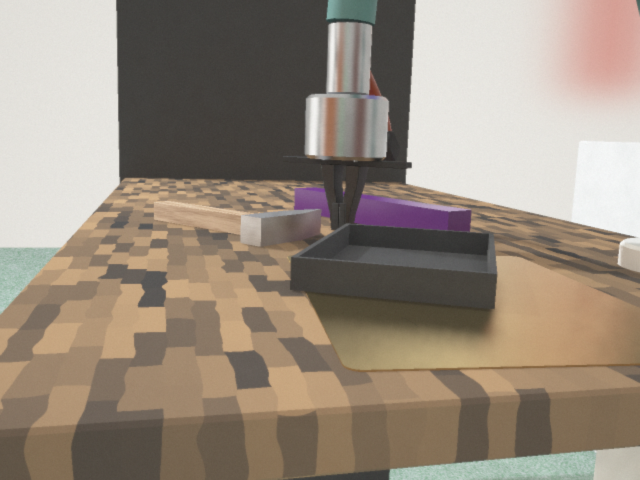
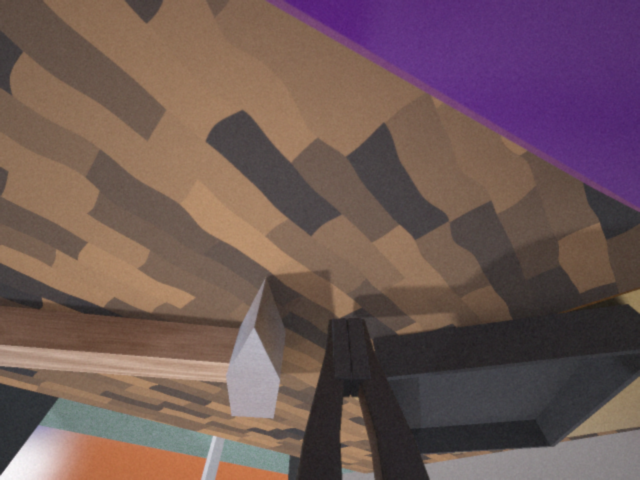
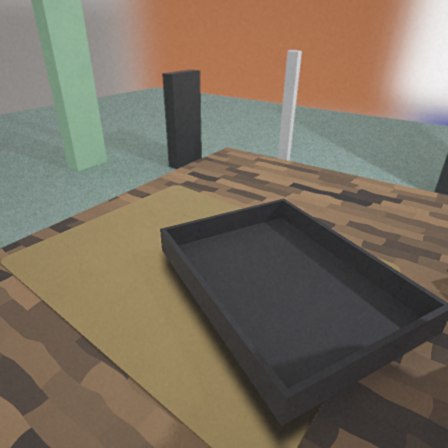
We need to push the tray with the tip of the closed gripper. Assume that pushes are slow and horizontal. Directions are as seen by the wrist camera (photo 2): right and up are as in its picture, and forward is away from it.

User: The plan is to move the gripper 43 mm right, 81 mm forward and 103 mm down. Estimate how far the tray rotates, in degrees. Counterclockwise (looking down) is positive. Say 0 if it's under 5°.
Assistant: 0

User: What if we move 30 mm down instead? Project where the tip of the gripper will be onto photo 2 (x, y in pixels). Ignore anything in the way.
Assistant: (346, 387)
